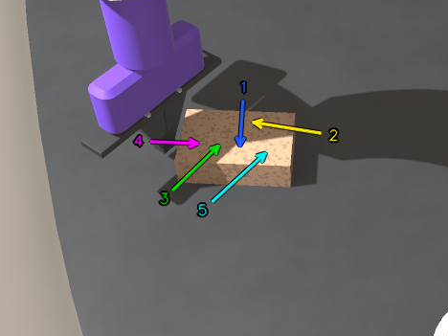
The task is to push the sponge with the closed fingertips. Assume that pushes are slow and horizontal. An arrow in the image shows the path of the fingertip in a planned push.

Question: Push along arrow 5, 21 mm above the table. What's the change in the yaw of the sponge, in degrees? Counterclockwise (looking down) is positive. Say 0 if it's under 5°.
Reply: 27
